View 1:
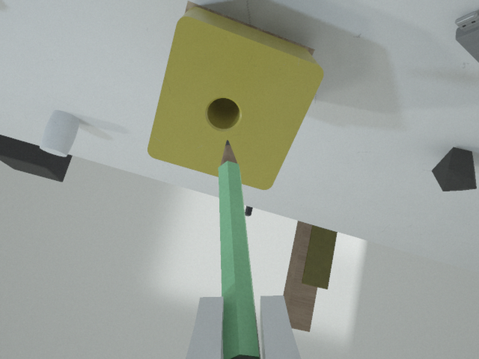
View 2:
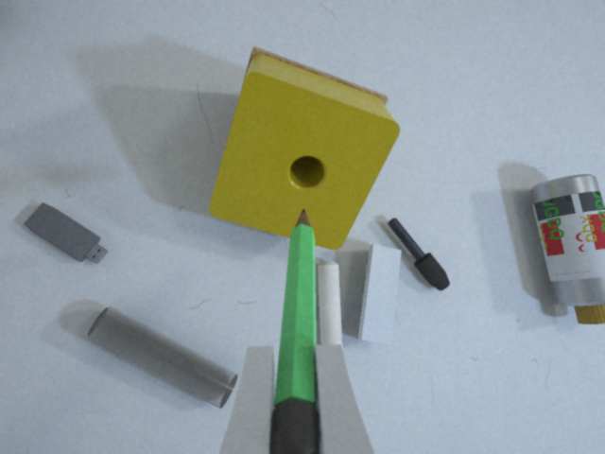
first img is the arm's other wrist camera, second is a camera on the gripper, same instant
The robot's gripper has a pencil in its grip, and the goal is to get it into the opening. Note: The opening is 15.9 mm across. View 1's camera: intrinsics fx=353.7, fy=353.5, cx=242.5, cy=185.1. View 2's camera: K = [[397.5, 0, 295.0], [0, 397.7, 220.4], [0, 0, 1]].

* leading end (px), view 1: (227, 140)
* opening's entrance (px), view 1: (223, 114)
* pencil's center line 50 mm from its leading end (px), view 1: (233, 228)
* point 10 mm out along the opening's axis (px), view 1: (222, 122)
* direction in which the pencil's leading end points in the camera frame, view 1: [-0.07, -0.62, 0.78]
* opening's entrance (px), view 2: (307, 173)
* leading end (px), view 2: (303, 209)
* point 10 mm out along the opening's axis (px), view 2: (307, 183)
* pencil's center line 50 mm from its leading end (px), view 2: (300, 285)
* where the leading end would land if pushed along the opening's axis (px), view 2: (301, 174)
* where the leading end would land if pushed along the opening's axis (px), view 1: (228, 113)
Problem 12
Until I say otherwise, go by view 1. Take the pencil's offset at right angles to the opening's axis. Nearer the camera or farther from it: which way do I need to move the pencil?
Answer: Farther from it.
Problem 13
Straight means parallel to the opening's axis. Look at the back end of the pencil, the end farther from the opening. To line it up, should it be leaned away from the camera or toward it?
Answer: Toward it
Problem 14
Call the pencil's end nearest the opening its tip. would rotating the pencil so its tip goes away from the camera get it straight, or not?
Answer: yes
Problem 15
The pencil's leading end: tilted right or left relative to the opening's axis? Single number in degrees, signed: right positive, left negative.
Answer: -4
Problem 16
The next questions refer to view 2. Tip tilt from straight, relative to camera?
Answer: 7° away from the camera.
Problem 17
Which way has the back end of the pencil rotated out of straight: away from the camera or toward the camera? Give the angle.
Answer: Toward the camera, 7°
